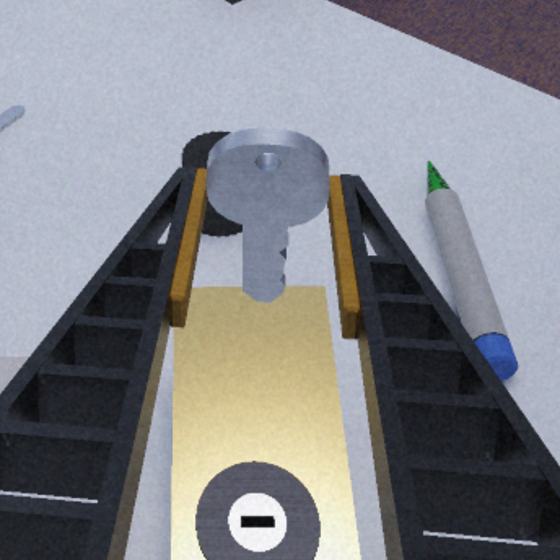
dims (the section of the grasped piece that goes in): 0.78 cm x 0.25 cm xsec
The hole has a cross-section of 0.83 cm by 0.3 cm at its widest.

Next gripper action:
Twist the grasped piece 5° counterclockwise, as seen from its rear end. Move the grasped piece 2.5 mm toward the camera. Then push it straight in.
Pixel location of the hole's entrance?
(257, 521)
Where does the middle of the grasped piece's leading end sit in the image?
(264, 296)
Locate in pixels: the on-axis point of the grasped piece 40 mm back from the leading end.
(268, 139)
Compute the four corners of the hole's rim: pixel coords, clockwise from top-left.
(239, 515), (274, 515), (275, 528), (240, 527)
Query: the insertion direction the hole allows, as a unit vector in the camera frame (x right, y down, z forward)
[0.07, 0.74, 0.67]
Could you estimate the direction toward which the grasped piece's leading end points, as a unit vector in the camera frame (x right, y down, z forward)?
[0.07, 0.76, 0.65]
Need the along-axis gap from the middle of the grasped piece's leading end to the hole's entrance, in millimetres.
89.4 mm
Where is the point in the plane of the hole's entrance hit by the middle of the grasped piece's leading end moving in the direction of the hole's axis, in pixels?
(257, 510)
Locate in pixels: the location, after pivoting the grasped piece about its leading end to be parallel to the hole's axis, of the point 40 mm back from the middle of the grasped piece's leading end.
(269, 143)
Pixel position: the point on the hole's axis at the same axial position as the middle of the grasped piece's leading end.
(264, 308)
